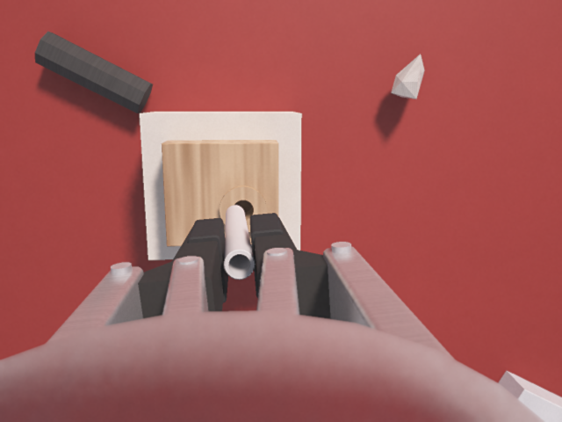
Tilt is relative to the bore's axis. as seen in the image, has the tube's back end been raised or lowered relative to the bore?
it's been raised.

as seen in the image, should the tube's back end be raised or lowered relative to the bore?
it should be lowered.

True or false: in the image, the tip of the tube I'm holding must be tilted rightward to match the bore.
True

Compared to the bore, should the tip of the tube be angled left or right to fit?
Right.

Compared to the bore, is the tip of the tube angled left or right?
Left.

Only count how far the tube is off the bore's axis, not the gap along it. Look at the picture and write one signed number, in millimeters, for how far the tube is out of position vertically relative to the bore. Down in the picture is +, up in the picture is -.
-3.5 mm

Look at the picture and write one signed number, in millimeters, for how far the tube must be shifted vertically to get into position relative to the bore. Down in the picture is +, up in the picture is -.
+3.5 mm

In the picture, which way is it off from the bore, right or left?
left

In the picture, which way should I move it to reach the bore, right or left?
right
